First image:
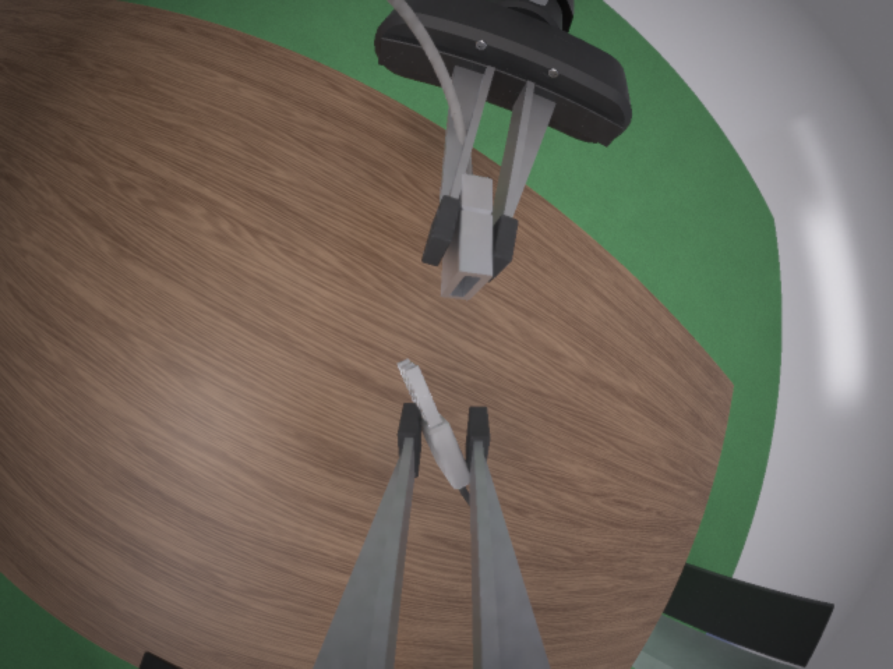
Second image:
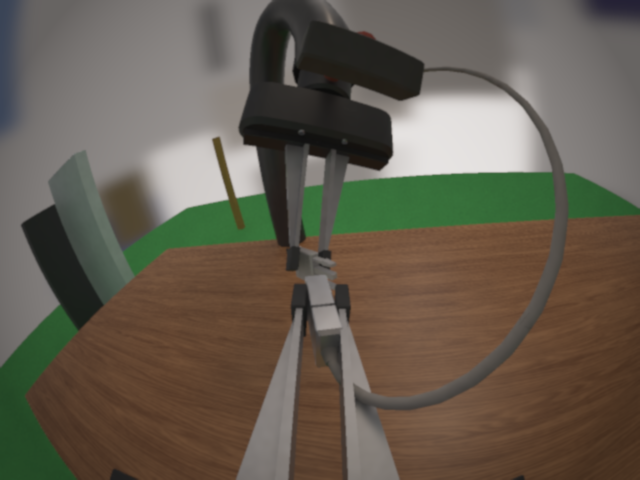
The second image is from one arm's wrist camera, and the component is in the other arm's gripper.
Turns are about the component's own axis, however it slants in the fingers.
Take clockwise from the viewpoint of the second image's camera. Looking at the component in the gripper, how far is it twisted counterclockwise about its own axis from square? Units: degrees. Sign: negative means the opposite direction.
+19
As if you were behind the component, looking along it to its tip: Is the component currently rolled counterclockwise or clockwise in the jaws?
clockwise
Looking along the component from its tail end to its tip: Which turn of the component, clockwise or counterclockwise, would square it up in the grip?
counterclockwise
